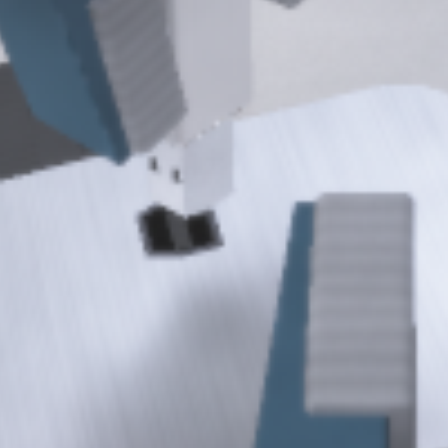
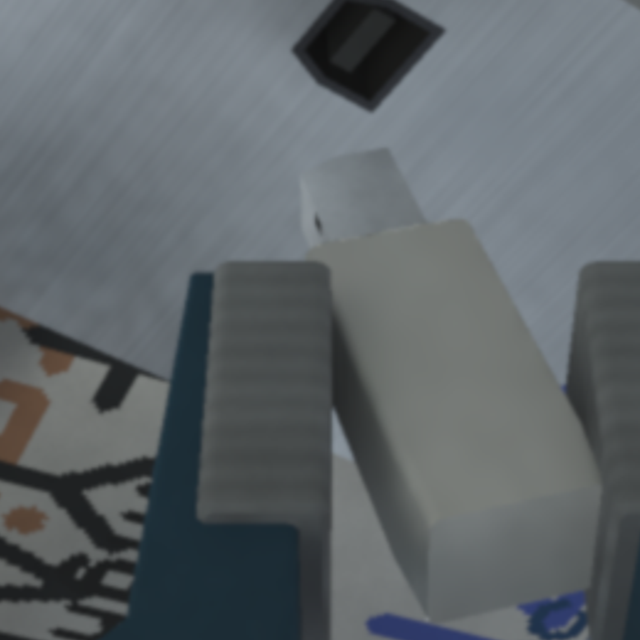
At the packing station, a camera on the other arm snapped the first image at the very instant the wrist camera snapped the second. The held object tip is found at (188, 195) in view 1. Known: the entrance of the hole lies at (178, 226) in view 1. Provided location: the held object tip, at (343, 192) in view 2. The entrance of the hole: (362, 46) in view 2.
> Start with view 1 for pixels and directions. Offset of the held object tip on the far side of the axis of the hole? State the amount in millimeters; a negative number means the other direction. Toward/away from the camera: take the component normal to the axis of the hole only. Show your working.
View 1: leading end at (188, 195), hole at (178, 226)
View 2: leading end at (343, 192), hole at (362, 46)
Let g be the gap along the axis, d the offset away from view 1's camera, and s the offset to the right in view 1
s ≈ 2.0 mm
In view 1 it looks 3.3 mm out along the axis: 0.68 g + 0.74 d - 0.01 s = 3.3
In view 2 it looks 11.6 mm out along the axis: 0.58 g - 0.56 d + 0.59 s = 11.6
Solving: g = 11.8 mm, d = -6.4 mm
=> -6.4
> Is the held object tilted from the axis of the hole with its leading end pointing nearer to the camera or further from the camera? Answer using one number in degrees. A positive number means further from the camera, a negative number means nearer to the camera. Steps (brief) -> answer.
Leading end at (188, 195)
20 mm back along its center line: (181, 49)
If it were straight, that would be at (163, 71)
The difference has a component of 20.9 px further from the camera
At about 6.01 px/mm, that's 20.9 / 6.01 = 3.5 mm
Its tail end leans asin(3.5 / 20) = 10° that way, so its leading end points nearer to the camera
=> -10
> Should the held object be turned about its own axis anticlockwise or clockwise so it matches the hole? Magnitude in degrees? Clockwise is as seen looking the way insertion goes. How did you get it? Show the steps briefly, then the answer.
Across its leading end, its midline runs from (164, 183) to (213, 208)
Matched to the hole, that would run from (182, 176) to (195, 215)
So it's rolled about 36° anticlockwise
=> 36 degrees clockwise
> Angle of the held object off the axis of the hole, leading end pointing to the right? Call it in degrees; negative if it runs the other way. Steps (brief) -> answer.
Leading end at (188, 195)
20 mm back along its center line: (181, 49)
If it were straight, that would be at (163, 71)
The difference has a component of 21.6 px to the right
At about 9.06 px/mm, that's 21.6 / 9.06 = 2.4 mm
Its tail end leans asin(2.4 / 20) = 7° that way, so its leading end points to the left
=> -7
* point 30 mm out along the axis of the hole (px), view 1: (140, 49)
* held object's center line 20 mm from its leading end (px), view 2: (418, 348)
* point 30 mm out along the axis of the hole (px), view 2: (396, 288)
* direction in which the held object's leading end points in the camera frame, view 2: [-0.27, -0.59, 0.76]
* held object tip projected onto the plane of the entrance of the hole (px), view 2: (334, 105)
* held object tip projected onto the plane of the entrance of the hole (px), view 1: (201, 259)
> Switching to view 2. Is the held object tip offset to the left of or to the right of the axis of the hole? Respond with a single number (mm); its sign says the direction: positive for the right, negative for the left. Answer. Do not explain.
-3.1
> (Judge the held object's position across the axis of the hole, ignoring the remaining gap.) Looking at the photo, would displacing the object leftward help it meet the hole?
No
